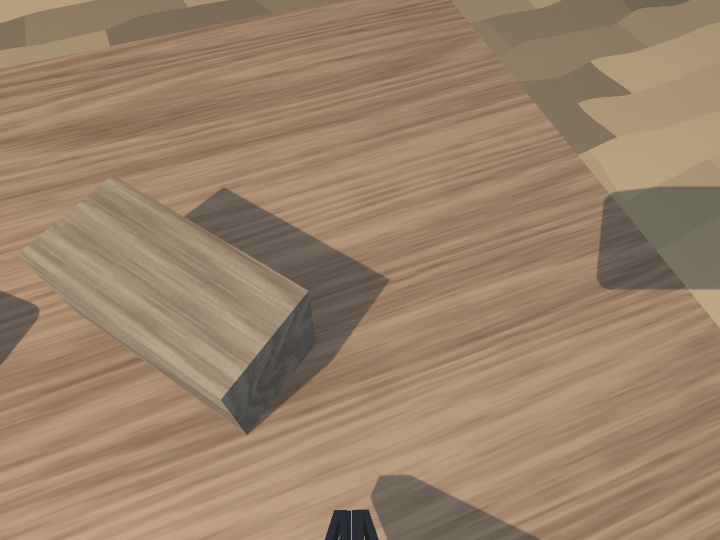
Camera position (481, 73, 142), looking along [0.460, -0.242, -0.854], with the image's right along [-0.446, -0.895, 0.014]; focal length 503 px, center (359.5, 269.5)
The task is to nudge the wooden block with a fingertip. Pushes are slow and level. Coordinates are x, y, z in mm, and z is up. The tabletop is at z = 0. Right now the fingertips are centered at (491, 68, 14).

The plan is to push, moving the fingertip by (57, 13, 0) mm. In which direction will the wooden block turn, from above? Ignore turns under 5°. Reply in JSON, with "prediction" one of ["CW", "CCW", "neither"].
{"prediction": "neither"}
